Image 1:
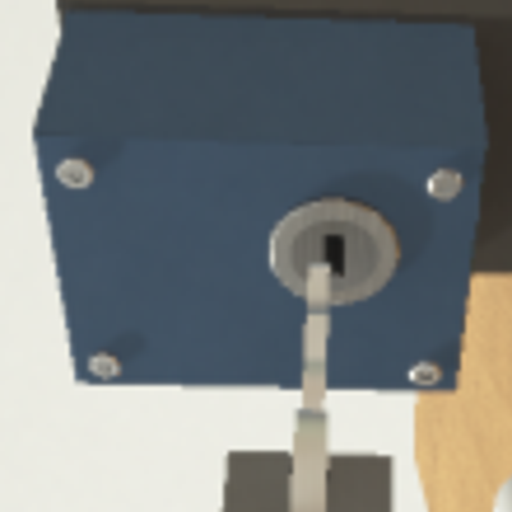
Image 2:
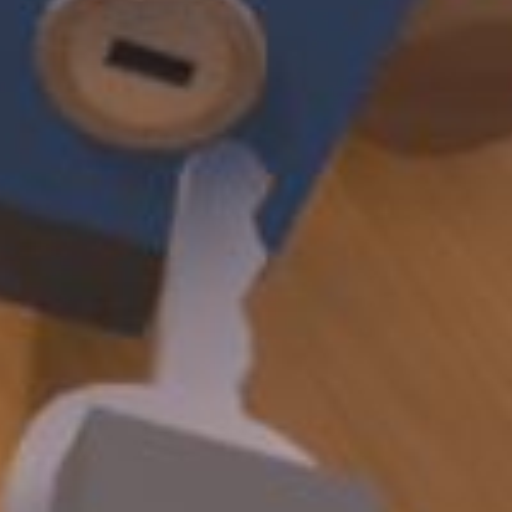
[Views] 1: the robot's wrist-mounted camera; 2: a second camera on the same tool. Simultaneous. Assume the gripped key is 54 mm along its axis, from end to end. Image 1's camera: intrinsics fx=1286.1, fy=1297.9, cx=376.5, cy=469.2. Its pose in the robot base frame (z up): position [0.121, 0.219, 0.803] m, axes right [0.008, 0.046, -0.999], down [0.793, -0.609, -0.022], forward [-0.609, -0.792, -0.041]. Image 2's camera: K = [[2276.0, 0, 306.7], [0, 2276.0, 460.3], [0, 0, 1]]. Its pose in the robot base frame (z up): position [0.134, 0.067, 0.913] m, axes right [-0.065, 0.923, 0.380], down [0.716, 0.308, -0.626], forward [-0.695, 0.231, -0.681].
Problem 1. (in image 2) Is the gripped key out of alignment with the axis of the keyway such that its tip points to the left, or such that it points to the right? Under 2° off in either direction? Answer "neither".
right
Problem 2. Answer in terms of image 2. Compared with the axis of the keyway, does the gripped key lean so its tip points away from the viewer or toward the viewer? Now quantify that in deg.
away, 2°
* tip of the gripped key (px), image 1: (319, 269)
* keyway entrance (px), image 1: (334, 255)
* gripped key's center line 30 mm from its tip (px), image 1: (311, 441)
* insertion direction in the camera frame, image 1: [-0.01, -0.74, 0.67]
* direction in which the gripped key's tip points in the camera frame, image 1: [0.00, -0.79, 0.61]
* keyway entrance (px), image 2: (151, 63)
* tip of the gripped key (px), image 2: (231, 155)
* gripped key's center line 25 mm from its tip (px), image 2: (203, 372)
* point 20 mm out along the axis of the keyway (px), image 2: (141, 227)
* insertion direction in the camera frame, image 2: [-0.01, -0.74, 0.67]
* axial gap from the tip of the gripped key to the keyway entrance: 11.1 mm
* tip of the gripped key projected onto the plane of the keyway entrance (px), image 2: (233, 67)
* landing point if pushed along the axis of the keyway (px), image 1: (320, 219)
